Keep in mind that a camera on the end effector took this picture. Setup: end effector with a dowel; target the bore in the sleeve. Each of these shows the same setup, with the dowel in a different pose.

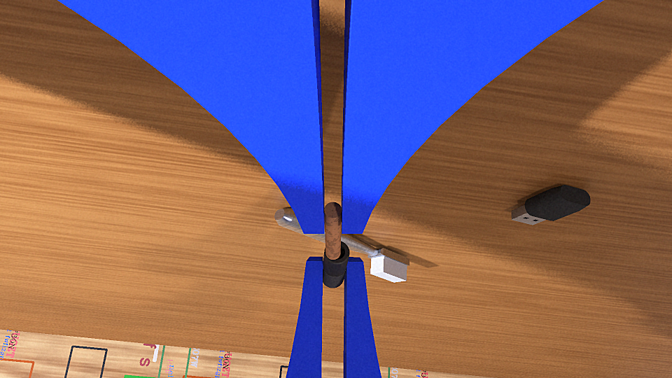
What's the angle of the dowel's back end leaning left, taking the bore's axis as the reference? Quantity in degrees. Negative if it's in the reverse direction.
3.2
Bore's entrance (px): (337, 251)
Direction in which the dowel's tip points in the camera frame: [0.00, 0.44, 0.90]

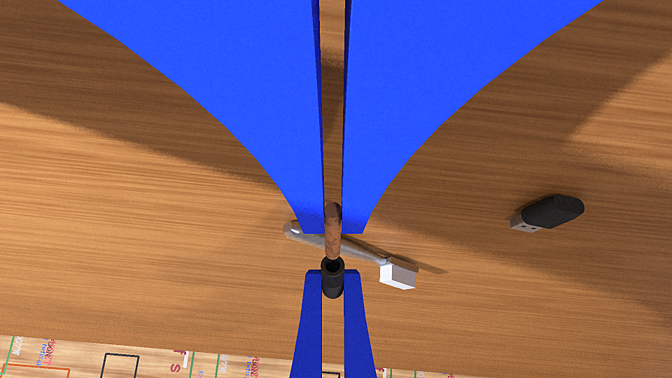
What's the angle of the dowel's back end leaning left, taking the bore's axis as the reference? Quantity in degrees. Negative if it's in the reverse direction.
-0.2
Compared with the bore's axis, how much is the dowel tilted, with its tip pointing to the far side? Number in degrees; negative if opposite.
0.1
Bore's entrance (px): (332, 265)
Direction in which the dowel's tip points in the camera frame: [0.00, 0.44, 0.90]

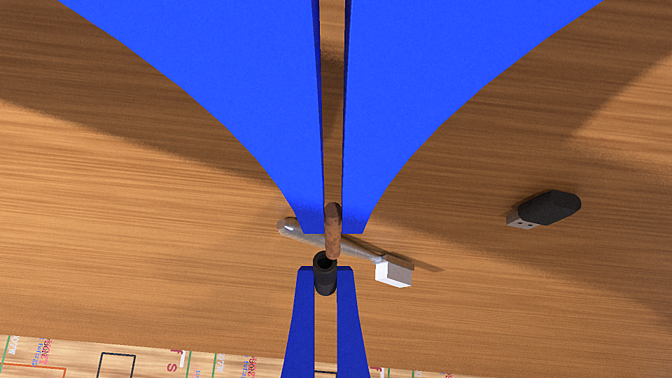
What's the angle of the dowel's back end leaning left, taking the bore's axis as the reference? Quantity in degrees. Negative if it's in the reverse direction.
-0.1
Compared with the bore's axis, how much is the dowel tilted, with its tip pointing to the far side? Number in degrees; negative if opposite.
0.0
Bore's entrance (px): (324, 261)
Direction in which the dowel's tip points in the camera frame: [0.00, 0.44, 0.90]
